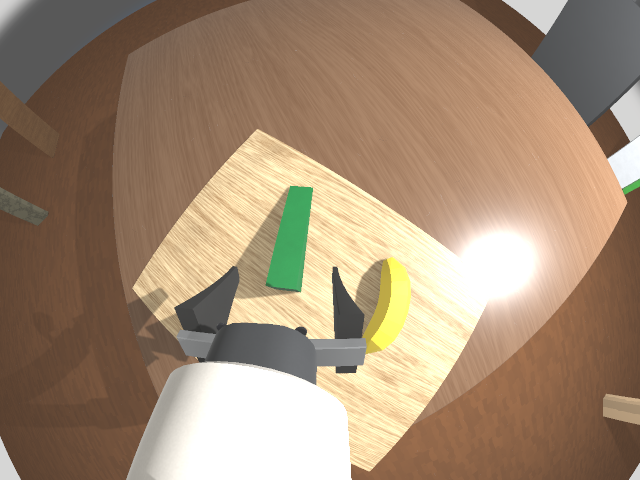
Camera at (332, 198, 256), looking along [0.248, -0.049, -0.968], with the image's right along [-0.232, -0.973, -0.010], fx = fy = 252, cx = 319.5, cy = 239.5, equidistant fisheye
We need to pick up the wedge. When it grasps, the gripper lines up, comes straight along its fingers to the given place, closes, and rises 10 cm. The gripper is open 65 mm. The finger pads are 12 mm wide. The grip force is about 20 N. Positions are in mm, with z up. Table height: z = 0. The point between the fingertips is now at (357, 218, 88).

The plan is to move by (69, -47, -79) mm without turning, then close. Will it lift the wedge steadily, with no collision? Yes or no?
No
